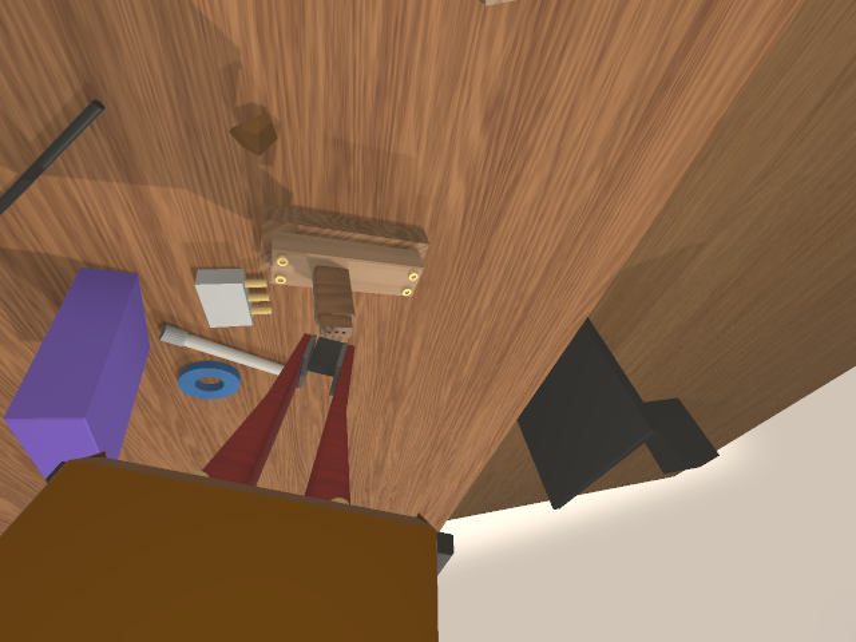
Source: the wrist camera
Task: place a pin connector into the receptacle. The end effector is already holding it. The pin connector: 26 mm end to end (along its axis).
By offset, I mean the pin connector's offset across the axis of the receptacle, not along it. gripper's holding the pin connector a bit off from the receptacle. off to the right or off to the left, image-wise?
to the left
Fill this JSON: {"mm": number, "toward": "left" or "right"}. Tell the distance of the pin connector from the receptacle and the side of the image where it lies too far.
{"mm": 1.5, "toward": "left"}
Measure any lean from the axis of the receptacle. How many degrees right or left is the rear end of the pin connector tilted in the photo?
14° left.
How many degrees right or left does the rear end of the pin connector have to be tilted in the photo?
14° right.
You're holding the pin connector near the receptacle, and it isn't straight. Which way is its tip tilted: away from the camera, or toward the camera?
away
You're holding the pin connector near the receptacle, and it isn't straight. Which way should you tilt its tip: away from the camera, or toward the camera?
toward
